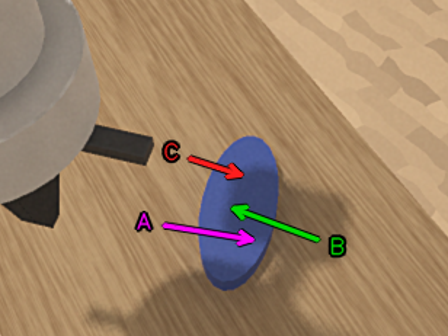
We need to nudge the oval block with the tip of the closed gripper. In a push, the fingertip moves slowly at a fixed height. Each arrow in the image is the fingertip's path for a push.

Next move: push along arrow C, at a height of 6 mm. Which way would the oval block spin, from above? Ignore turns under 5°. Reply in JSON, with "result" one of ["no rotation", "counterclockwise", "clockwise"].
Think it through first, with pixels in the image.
The push goes from (190, 158) to (240, 174).
In the image, it goes mostly right.
The center of mass is at (239, 209).
The push's line passes above the center of mass.
Pushing right, above the center of mass, turns it clockwise.
Answer: {"result": "clockwise"}
